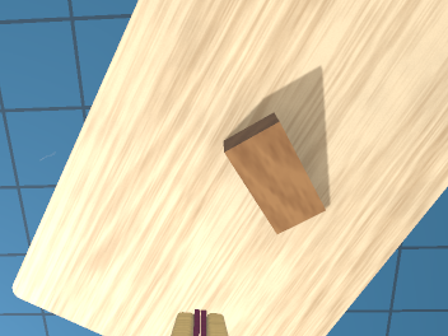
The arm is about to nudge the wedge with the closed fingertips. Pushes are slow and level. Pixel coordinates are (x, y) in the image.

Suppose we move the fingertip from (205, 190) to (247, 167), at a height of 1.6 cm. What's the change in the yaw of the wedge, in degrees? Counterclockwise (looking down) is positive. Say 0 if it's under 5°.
-17
